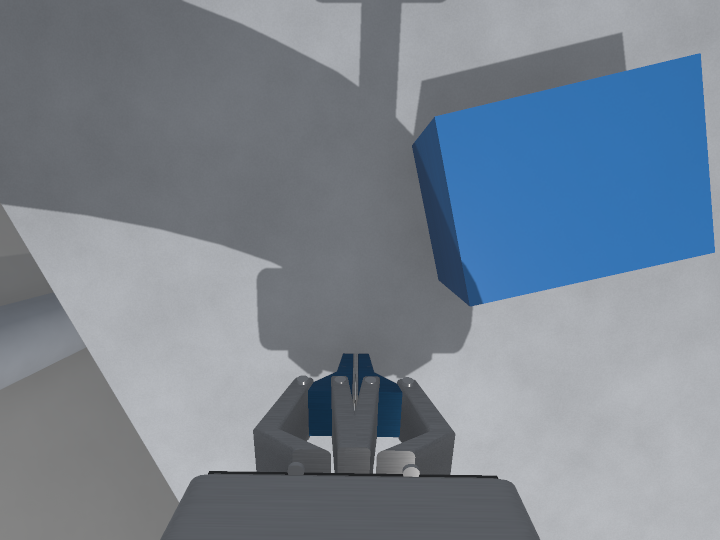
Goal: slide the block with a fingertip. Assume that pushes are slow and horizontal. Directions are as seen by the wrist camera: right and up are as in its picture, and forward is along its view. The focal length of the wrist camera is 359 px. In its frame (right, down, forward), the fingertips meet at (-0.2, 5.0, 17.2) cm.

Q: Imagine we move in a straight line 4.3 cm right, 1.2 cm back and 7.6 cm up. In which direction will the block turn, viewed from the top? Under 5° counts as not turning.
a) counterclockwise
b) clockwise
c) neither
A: b
